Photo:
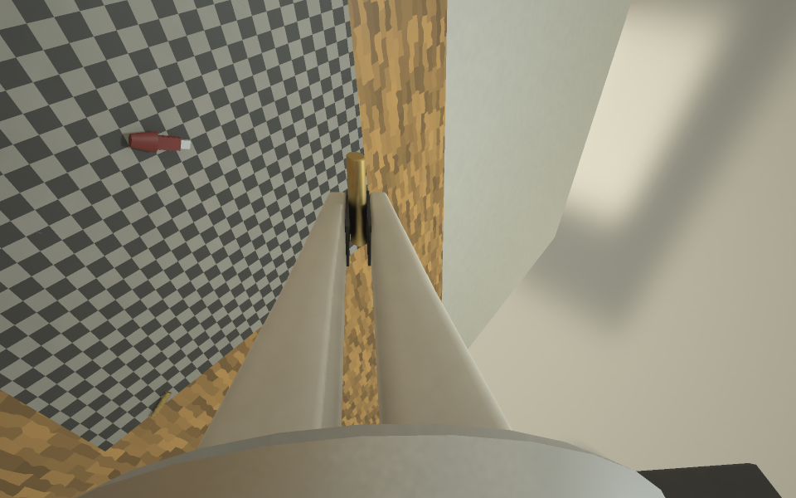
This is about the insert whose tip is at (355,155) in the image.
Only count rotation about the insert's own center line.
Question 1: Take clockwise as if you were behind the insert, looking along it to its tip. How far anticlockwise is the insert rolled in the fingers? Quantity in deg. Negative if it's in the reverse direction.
-21
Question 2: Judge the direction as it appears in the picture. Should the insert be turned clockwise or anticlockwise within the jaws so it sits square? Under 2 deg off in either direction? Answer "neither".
clockwise
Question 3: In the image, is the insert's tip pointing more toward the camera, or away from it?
toward
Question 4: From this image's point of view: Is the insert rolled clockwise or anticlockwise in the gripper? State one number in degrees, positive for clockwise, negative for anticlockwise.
-21
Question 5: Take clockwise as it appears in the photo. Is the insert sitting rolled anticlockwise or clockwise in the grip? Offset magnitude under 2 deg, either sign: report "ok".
anticlockwise
